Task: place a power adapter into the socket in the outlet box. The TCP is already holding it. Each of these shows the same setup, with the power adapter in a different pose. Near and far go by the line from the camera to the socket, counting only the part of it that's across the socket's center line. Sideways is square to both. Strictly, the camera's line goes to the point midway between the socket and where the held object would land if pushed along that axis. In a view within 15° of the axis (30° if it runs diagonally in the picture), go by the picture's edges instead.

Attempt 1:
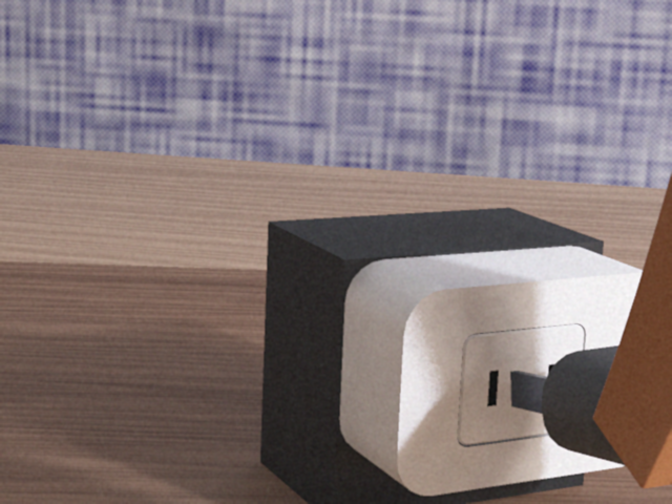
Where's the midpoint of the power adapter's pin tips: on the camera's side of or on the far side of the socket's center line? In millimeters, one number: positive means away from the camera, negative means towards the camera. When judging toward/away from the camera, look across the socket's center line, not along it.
-1.0
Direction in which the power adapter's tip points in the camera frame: [-0.50, -0.05, 0.86]

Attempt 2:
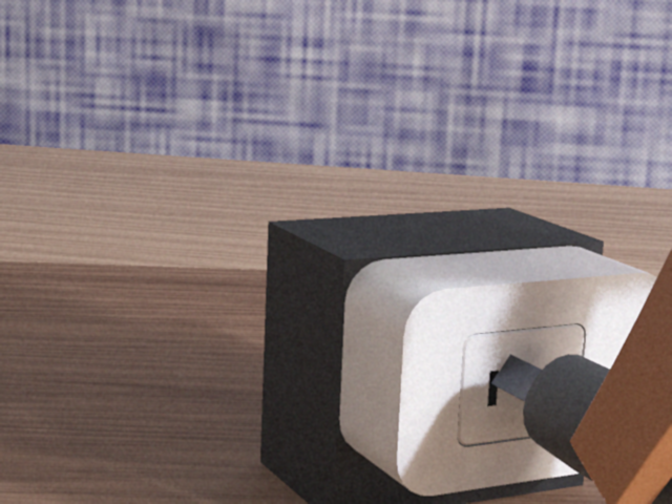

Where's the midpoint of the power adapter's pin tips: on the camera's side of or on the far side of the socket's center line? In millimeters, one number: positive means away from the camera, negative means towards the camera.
0.1
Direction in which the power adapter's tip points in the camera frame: [-0.48, -0.22, 0.85]

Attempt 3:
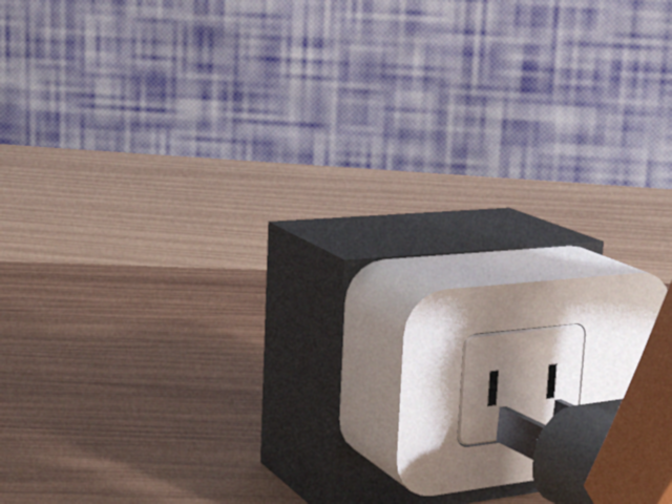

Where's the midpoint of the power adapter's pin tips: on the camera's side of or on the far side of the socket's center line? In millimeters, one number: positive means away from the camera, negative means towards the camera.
-1.8
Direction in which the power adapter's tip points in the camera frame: [-0.54, -0.22, 0.81]

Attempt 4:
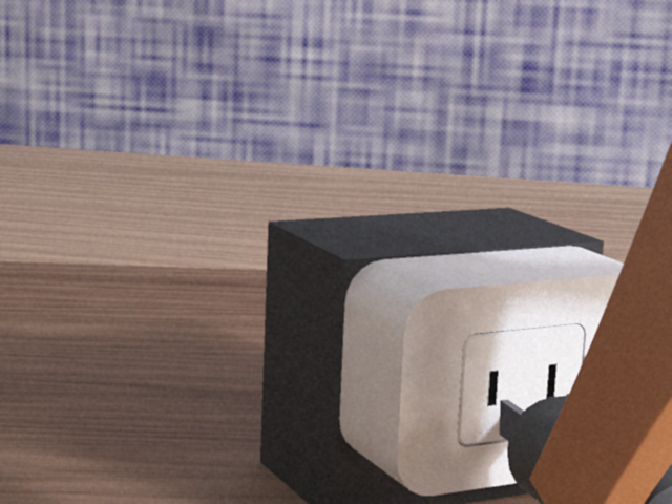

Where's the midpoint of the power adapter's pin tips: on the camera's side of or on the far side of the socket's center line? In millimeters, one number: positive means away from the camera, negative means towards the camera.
-3.1
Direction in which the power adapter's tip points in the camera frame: [-0.31, -0.20, 0.93]

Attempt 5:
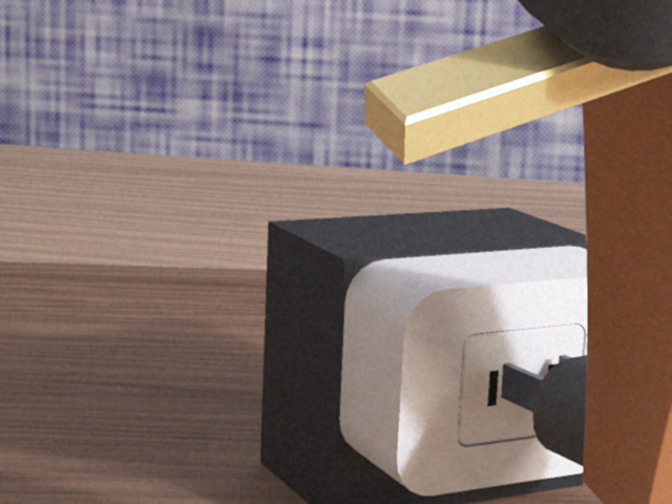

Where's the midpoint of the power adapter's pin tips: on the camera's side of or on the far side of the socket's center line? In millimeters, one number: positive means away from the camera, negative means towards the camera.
-1.3
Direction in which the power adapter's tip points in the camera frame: [-0.51, -0.20, 0.84]

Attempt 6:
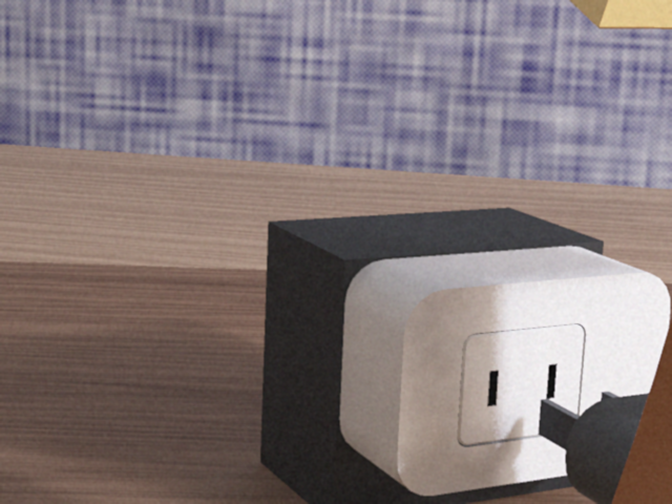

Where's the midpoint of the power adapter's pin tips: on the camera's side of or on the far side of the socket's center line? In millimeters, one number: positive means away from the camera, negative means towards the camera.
0.0
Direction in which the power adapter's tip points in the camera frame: [-0.44, -0.22, 0.87]

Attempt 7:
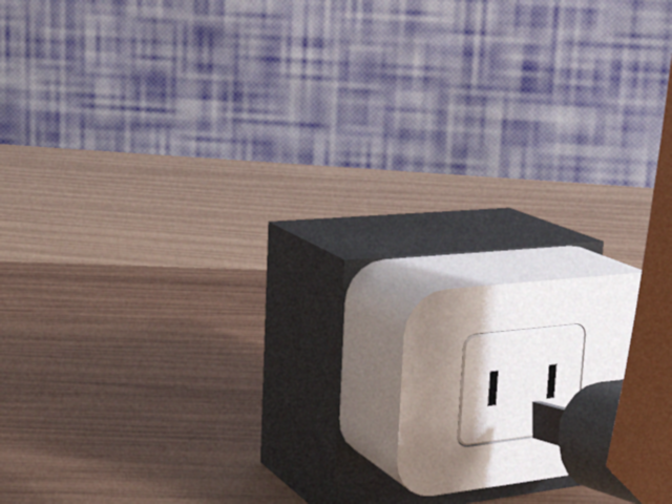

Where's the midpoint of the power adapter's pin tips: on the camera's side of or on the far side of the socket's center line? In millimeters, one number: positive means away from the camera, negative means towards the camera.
-4.6
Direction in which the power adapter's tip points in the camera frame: [-0.44, -0.06, 0.90]
